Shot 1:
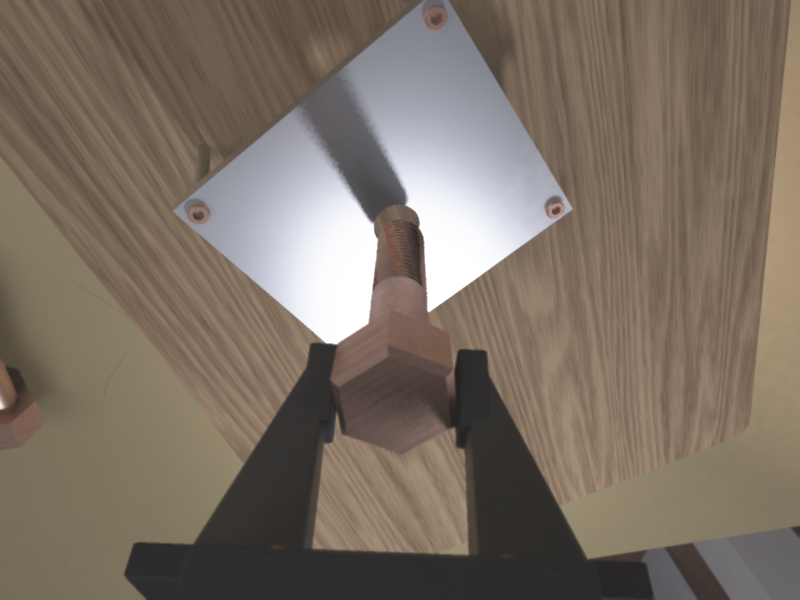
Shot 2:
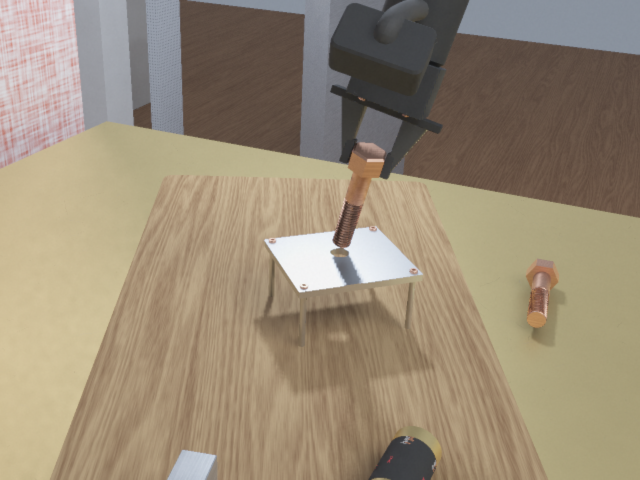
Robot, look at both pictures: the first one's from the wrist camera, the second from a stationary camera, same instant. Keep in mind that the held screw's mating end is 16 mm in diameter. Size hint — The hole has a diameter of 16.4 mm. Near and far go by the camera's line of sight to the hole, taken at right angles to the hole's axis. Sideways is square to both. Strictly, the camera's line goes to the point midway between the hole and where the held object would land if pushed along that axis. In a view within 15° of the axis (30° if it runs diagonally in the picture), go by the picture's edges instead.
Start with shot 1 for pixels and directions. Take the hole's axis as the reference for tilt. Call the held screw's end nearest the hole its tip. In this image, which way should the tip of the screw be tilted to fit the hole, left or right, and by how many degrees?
Left, 9.5 degrees
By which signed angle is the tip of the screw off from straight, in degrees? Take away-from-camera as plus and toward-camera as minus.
+12.4°
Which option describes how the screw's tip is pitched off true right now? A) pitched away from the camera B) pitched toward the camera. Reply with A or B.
A
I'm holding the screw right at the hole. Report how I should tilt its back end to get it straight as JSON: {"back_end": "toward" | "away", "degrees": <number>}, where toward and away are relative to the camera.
{"back_end": "away", "degrees": 12.4}
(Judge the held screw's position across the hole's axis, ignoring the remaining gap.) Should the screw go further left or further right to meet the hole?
right
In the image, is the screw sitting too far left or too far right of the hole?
Left
